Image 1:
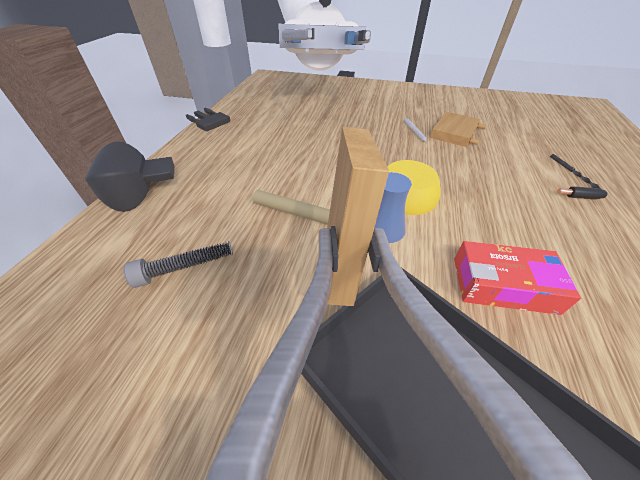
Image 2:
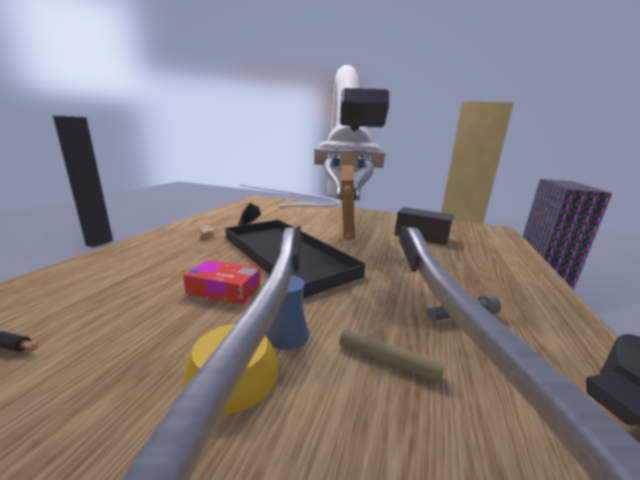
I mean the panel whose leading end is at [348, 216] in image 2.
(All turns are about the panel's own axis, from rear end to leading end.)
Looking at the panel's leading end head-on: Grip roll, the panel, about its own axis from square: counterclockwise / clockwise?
Counterclockwise
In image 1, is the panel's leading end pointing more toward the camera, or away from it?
Away
